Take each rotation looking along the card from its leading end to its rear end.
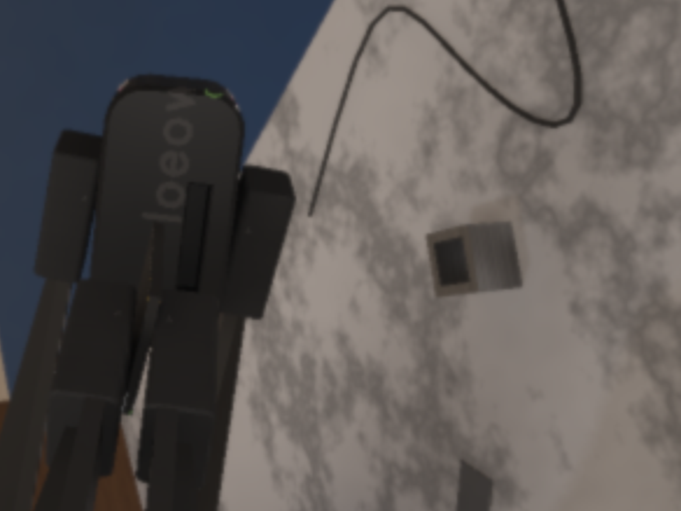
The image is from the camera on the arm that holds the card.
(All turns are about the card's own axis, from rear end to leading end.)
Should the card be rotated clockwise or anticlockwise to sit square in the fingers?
Clockwise
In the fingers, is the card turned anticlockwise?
Yes
